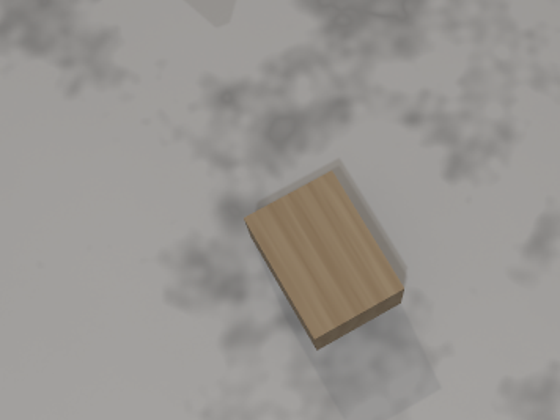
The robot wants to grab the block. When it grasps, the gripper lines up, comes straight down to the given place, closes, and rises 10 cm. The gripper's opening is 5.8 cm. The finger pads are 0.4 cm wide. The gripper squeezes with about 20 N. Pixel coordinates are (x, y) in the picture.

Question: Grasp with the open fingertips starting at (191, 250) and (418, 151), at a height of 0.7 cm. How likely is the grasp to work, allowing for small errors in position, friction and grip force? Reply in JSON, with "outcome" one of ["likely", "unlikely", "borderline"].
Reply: {"outcome": "borderline"}
